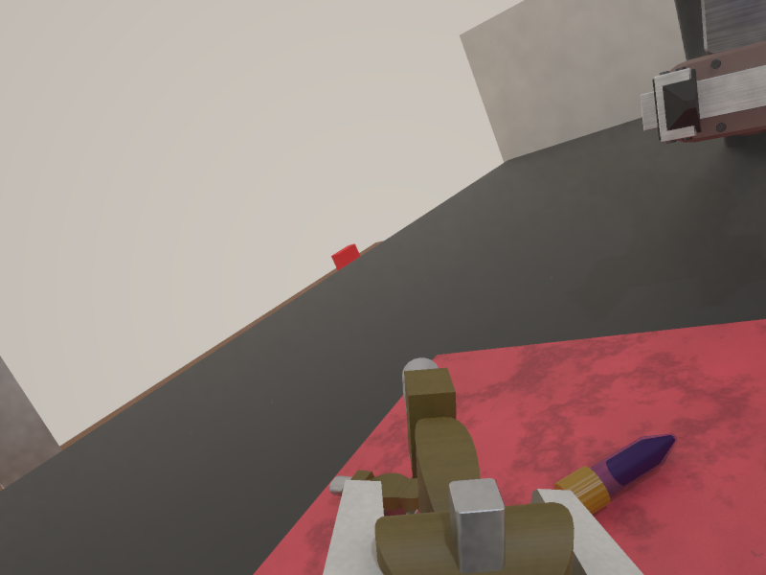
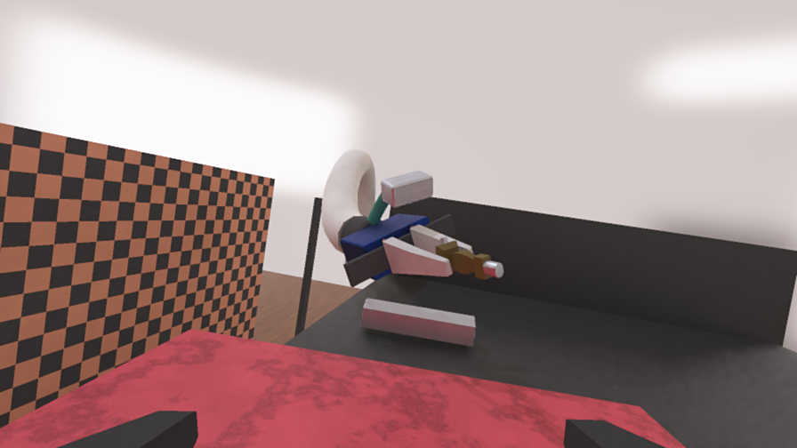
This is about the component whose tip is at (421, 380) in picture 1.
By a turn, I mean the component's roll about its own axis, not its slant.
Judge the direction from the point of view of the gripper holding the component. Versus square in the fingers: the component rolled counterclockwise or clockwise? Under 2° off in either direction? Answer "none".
counterclockwise

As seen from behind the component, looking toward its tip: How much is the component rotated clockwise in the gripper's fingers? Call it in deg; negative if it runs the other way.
-9

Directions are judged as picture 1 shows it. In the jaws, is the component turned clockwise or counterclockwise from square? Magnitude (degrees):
counterclockwise, 9°

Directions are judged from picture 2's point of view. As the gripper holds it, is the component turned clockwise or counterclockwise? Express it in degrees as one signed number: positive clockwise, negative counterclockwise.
9

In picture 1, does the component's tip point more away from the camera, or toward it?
away
